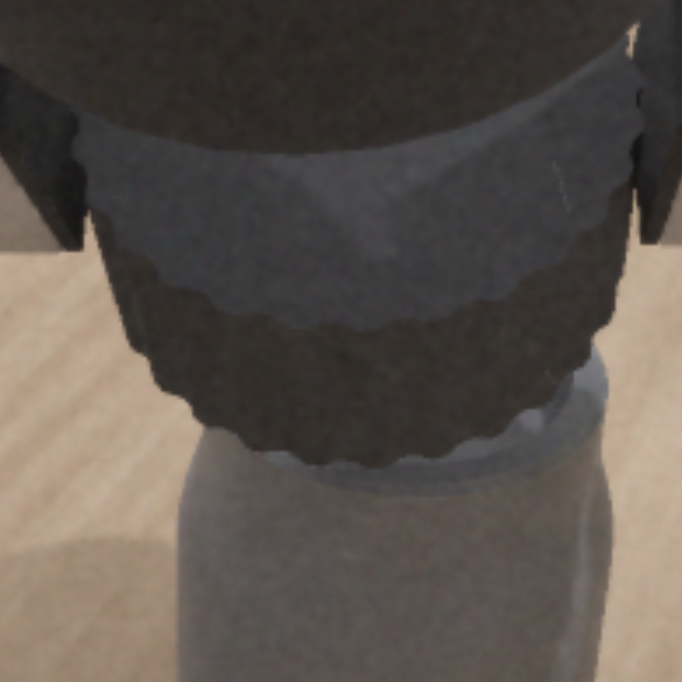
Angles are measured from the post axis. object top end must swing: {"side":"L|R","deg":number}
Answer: {"side":"R","deg":4}
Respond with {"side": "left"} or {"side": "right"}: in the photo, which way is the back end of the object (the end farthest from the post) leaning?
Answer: {"side": "left"}
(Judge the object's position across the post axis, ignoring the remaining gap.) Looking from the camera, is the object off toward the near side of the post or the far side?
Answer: Near side
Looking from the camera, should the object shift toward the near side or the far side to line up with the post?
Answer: Far side
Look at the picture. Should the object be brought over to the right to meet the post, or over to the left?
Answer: right
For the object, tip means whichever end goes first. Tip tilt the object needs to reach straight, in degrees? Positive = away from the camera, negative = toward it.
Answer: -24°
